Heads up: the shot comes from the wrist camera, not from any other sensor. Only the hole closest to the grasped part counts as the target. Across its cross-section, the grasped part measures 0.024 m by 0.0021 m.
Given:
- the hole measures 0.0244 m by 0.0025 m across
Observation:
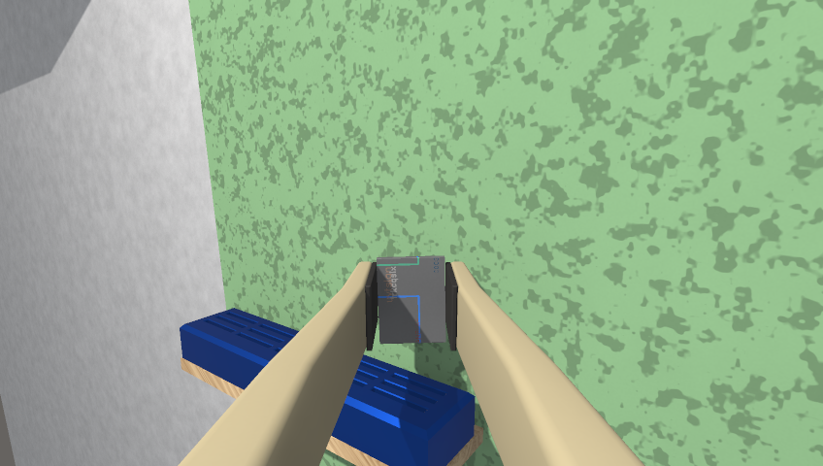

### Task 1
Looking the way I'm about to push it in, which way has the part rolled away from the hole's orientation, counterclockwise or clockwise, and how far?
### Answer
Counterclockwise, 35.6°.
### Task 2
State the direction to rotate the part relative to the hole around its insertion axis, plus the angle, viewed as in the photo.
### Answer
clockwise, 35.6°
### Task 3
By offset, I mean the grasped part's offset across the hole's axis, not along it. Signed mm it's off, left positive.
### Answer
-2 mm
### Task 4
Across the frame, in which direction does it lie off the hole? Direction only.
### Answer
right
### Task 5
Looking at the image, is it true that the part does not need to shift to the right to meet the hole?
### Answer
Yes
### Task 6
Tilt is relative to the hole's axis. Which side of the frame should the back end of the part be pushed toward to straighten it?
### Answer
Right
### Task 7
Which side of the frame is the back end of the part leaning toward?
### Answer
Left
